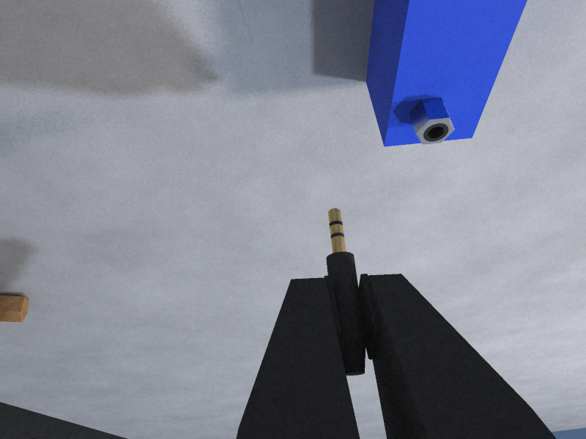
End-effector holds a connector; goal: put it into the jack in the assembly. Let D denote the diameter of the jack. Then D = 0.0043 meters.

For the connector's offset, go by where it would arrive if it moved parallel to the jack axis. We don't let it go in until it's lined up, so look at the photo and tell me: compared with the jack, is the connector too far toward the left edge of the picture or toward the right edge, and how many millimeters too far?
Toward the left edge, 30.9 mm
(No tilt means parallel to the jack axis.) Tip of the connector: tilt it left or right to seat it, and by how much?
Left by 3.3°
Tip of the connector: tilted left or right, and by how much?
Right by 3.3°
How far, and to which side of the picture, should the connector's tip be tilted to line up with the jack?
3.3° to the left
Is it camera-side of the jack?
No.
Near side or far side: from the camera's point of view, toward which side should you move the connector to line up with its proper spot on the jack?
Near side
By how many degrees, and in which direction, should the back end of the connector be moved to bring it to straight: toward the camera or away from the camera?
5.6°, toward the camera
